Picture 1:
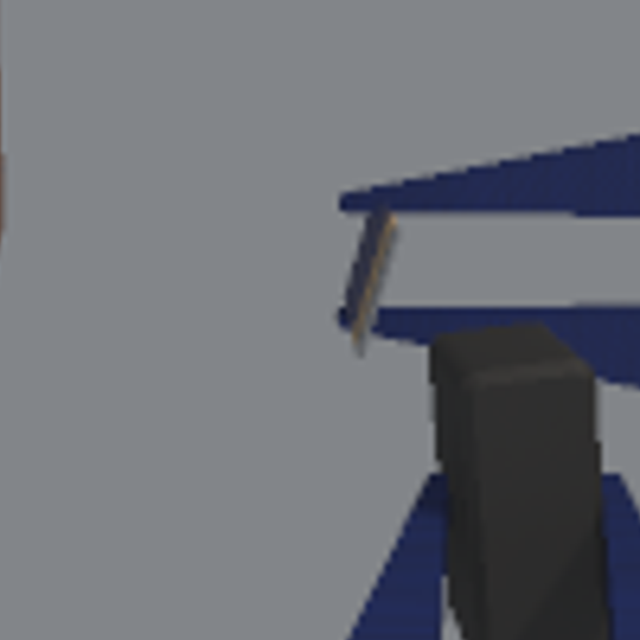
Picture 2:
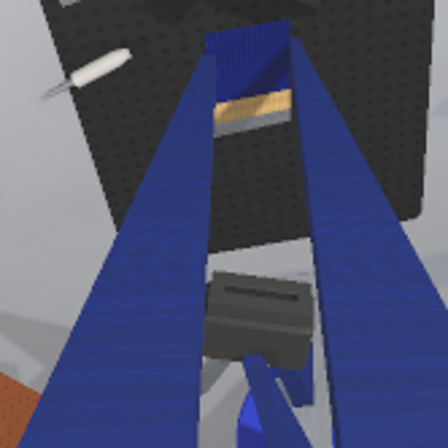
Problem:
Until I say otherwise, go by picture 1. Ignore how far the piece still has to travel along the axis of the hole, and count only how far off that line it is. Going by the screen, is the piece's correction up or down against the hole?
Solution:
The correction is down on the screen.

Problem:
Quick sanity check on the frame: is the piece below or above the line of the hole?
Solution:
Above

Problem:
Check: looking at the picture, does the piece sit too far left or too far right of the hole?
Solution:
Too far left

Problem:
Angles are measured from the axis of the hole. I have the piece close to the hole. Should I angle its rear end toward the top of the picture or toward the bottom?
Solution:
Bottom

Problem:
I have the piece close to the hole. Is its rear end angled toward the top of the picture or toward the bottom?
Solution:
Top

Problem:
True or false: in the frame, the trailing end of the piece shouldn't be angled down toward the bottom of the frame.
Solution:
False
